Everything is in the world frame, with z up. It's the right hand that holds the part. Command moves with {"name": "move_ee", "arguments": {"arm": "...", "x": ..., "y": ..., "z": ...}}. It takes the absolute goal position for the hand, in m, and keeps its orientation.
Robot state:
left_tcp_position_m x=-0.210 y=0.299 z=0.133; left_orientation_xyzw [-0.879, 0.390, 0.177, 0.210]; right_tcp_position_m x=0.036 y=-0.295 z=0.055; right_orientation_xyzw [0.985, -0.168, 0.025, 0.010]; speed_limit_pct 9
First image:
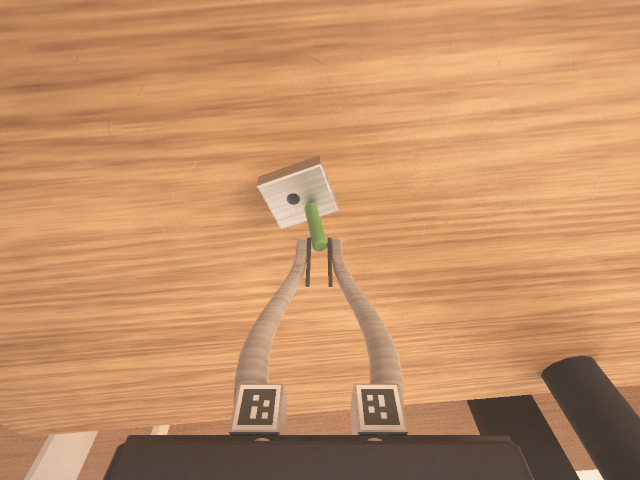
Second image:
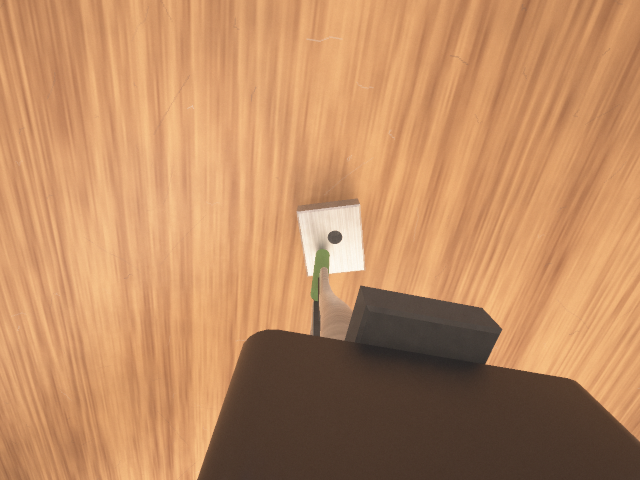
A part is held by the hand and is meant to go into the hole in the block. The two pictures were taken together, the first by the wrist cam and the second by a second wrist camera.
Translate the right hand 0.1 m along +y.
{"name": "move_ee", "arguments": {"arm": "right", "x": 0.036, "y": -0.195, "z": 0.055}}
